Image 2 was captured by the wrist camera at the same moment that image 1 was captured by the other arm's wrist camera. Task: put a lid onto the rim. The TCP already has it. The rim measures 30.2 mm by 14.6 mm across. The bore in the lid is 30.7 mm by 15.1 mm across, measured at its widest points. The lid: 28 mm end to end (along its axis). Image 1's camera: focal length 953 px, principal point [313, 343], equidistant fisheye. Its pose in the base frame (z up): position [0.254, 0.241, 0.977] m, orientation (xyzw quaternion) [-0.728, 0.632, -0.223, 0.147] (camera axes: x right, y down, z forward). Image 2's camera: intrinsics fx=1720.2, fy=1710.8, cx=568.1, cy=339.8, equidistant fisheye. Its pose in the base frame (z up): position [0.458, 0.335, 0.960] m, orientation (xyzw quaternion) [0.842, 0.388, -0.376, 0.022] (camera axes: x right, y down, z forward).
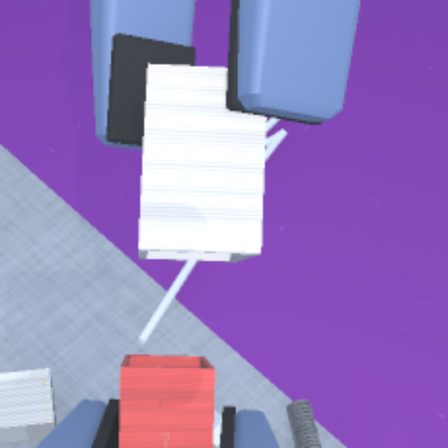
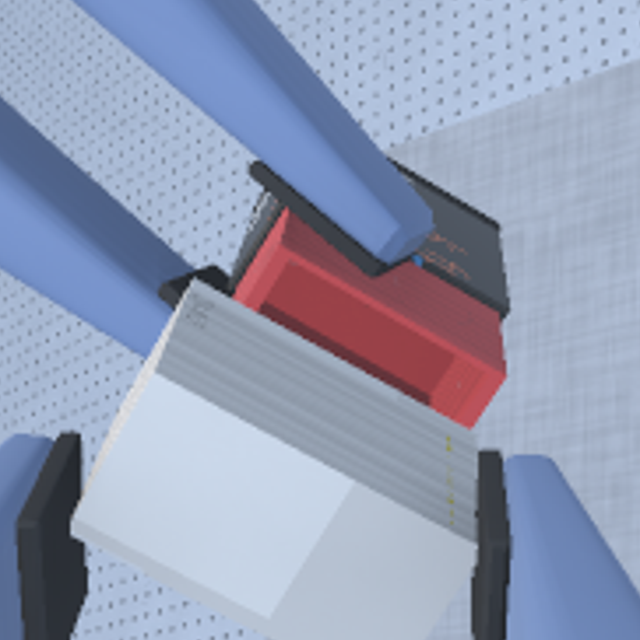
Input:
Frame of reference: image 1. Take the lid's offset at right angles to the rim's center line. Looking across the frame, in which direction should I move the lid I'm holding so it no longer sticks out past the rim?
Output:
To the left.

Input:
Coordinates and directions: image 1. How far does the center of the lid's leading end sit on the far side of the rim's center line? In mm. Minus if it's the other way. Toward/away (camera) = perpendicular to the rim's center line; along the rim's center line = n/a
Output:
-5.1

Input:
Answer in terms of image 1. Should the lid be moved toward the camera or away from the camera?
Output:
away from the camera

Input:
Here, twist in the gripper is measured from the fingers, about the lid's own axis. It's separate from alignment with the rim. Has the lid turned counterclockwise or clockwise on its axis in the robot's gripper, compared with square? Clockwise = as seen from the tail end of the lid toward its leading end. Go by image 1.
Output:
Clockwise

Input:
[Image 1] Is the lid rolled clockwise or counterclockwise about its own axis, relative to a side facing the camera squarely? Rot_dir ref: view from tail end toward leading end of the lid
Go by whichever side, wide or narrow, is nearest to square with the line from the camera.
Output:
Counterclockwise

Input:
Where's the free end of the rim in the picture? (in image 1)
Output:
[166, 361]

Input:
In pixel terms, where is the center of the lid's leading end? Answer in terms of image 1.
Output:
[193, 256]

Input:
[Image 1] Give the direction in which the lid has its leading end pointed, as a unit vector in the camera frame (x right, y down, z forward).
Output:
[-0.03, 1.00, 0.05]

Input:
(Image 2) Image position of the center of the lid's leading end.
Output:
[294, 425]

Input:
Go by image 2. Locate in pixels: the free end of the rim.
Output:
[361, 362]

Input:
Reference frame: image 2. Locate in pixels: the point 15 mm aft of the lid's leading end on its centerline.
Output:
[283, 483]

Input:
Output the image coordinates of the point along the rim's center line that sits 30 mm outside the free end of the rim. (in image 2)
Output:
[351, 468]

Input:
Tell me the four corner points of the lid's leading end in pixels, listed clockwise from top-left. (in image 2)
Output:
[194, 276], [476, 432], [390, 564], [114, 417]

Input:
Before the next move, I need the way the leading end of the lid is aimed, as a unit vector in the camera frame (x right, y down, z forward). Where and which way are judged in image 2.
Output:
[-0.08, -0.33, 0.94]

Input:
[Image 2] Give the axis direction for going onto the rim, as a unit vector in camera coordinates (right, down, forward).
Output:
[-0.08, -0.33, 0.94]

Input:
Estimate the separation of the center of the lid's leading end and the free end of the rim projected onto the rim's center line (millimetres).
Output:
17.6

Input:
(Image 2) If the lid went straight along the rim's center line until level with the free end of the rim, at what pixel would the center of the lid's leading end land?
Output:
[305, 367]

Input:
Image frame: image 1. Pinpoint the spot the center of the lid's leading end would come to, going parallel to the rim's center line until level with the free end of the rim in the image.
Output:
[190, 363]

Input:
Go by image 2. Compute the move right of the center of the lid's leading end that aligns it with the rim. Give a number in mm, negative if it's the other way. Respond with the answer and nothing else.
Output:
+6.3

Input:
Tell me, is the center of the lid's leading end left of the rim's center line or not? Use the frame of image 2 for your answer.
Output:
Yes

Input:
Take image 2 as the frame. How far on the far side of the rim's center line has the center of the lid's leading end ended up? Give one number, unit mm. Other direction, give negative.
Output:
+1.5

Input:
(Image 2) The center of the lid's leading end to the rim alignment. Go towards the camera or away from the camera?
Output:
Towards

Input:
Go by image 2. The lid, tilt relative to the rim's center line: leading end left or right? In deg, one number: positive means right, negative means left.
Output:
0
